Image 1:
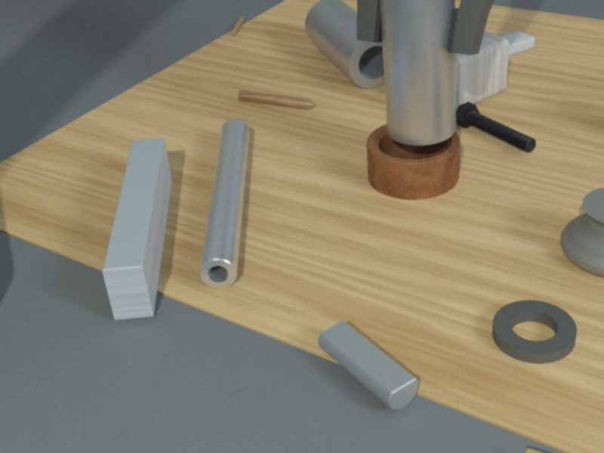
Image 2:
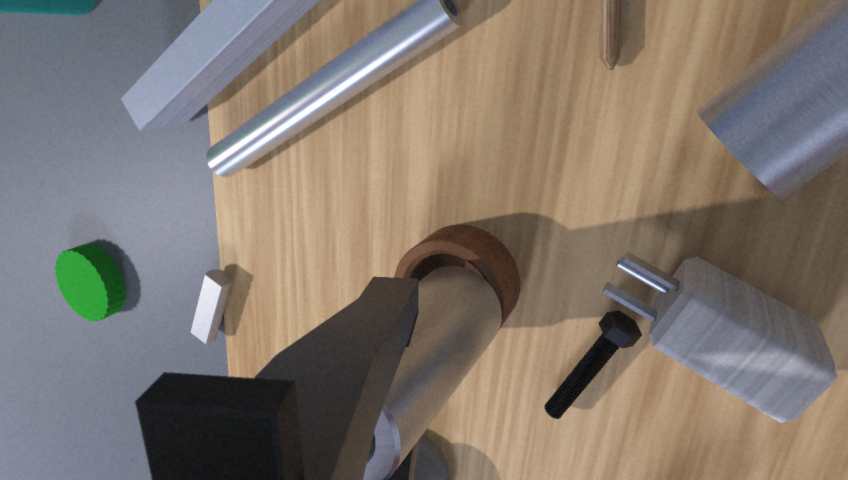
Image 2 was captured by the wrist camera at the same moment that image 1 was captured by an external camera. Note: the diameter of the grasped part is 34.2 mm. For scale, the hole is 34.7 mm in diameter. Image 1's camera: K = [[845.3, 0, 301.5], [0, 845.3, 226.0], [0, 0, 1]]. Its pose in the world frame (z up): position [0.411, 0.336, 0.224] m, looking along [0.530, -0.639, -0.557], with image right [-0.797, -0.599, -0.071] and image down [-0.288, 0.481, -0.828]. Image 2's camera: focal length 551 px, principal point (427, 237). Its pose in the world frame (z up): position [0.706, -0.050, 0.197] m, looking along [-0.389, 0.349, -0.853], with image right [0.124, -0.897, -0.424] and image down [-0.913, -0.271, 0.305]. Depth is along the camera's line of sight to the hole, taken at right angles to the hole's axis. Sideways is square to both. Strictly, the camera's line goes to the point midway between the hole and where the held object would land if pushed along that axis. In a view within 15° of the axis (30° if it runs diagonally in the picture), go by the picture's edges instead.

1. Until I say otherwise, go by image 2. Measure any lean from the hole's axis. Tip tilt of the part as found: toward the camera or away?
As found, the tip is tilted 1.5° away from the camera.
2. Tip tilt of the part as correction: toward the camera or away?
As correction, the tip should be tilted 1.5° toward the camera.
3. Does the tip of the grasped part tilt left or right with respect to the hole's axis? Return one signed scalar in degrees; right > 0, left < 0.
+1.3
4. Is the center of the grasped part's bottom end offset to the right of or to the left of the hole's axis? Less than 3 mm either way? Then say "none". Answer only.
Right
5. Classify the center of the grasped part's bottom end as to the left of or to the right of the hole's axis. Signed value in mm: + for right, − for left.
+6.0
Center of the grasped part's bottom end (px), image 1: (421, 129)
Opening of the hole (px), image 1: (413, 140)
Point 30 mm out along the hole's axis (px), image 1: (413, 85)
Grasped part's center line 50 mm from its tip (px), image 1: (418, 33)
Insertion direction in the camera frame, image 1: [0.07, 0.83, 0.56]
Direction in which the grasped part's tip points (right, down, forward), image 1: [0.10, 0.83, 0.54]
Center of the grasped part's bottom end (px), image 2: (457, 309)
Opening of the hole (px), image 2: (446, 297)
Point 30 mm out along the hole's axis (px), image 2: (411, 333)
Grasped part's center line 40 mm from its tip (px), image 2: (409, 358)
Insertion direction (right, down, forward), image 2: [0.42, -0.31, 0.85]
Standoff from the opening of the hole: 3.6 mm
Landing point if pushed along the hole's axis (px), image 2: (461, 305)
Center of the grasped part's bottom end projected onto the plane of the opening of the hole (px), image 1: (421, 135)
